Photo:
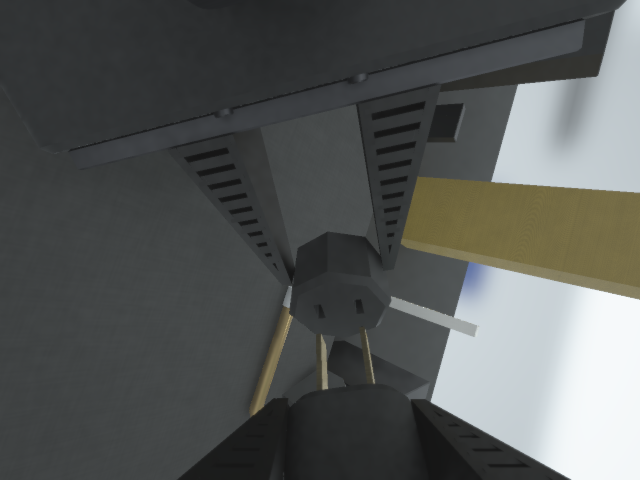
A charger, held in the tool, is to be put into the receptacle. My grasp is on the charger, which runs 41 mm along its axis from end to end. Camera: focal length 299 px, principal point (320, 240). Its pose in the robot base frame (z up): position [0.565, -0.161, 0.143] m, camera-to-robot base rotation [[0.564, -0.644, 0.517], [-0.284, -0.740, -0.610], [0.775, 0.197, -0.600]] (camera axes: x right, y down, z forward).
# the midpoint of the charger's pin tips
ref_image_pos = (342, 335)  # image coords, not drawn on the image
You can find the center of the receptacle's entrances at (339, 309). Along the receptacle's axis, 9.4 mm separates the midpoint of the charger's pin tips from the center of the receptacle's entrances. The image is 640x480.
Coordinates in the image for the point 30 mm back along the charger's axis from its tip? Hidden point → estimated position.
(352, 457)
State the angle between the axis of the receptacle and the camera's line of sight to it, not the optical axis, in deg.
53.0 deg
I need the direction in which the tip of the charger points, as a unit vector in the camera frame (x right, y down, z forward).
[-0.02, -0.63, 0.78]
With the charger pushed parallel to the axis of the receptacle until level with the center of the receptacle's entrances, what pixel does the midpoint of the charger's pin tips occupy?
(341, 309)
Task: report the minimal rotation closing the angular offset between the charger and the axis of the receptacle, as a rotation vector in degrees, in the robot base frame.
[0, -3, 0]
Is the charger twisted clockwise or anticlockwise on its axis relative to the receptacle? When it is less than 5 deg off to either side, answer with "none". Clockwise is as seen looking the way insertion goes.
none
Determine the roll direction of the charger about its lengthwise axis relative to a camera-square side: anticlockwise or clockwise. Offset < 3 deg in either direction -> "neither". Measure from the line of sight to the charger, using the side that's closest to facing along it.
anticlockwise
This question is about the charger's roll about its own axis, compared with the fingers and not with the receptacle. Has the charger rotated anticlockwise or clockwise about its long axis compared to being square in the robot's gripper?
anticlockwise
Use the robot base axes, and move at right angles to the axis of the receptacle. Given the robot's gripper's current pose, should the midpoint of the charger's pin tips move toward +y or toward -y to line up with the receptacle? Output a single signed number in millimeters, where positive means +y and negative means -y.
+0.2
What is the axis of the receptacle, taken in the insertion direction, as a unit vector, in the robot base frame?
[0.82, 0.00, -0.57]
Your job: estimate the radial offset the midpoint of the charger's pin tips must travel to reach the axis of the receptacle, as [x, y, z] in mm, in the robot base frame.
[-0.4, 0.2, -0.5]
